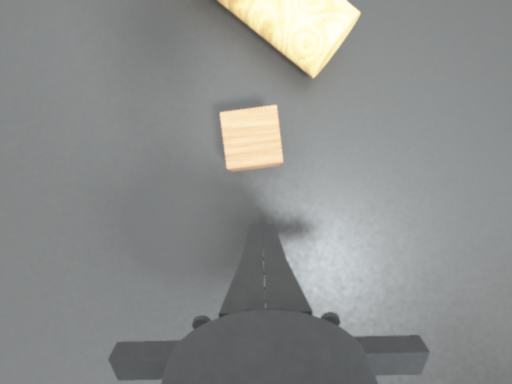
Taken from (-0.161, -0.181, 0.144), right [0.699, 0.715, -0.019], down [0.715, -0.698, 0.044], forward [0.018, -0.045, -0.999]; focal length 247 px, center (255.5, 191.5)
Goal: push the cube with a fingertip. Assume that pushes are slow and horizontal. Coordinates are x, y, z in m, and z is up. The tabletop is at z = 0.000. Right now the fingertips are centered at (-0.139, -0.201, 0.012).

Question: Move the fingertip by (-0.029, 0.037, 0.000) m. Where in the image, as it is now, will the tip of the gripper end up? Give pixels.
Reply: (274, 149)

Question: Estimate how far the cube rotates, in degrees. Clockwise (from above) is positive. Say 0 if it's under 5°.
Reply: -25
